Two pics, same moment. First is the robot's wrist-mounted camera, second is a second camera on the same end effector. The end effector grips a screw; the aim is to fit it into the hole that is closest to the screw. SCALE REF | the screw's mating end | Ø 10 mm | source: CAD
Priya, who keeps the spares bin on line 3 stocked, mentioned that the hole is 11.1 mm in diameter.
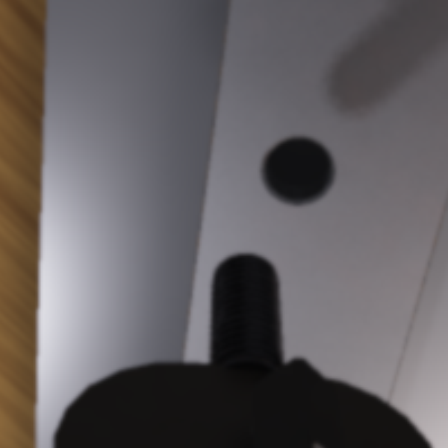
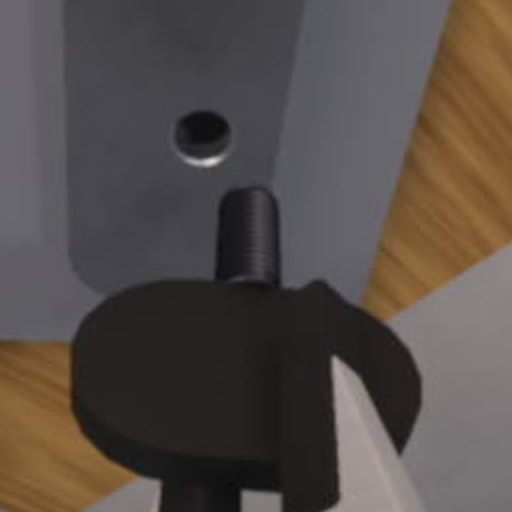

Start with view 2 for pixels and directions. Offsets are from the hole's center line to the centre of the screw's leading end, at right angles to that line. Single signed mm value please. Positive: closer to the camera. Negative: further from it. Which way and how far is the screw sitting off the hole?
5
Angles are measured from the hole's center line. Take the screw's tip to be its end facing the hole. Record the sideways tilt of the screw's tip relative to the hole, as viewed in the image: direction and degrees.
Right, 5°
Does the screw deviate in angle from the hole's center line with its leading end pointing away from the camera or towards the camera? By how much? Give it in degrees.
away, 5 deg
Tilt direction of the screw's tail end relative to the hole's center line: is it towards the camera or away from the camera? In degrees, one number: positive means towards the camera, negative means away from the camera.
+5
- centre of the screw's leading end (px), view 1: (245, 279)
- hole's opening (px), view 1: (297, 171)
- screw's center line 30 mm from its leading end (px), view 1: (247, 419)
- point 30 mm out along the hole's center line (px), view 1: (290, 259)
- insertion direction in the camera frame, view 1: [0.09, -0.58, 0.81]
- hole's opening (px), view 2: (203, 138)
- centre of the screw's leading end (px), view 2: (249, 207)
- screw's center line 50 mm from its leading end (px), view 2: (244, 445)
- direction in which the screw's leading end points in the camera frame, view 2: [0.00, -0.64, 0.77]
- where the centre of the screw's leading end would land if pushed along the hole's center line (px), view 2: (237, 113)
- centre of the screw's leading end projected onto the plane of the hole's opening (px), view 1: (258, 197)
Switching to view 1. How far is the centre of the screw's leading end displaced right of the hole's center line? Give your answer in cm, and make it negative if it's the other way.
-0.6
